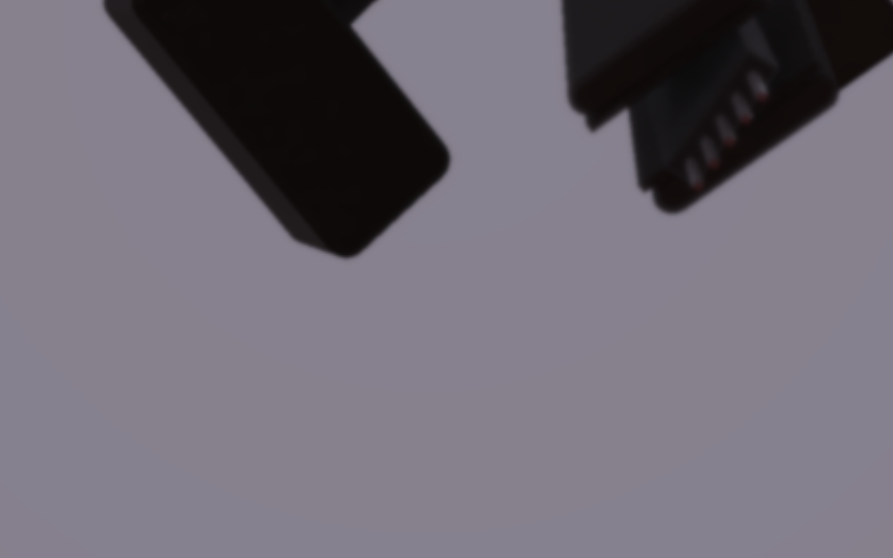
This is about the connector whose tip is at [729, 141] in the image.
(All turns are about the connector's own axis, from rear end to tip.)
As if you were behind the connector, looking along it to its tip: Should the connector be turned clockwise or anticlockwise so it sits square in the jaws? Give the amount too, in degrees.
18.3° anticlockwise
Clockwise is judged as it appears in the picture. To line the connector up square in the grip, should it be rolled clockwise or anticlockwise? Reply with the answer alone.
clockwise
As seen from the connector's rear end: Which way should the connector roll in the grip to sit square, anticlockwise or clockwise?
anticlockwise
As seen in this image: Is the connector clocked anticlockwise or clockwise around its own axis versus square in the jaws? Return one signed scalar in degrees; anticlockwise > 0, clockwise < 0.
18.3
